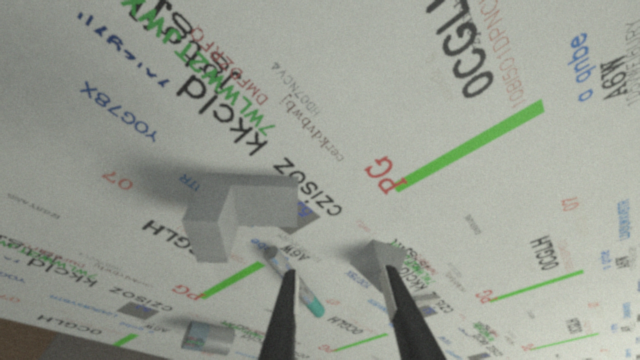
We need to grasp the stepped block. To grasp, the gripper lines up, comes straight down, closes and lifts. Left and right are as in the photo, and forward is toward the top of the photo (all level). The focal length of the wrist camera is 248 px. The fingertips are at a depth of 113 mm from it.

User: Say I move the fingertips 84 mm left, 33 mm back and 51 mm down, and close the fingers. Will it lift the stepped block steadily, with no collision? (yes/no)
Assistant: yes
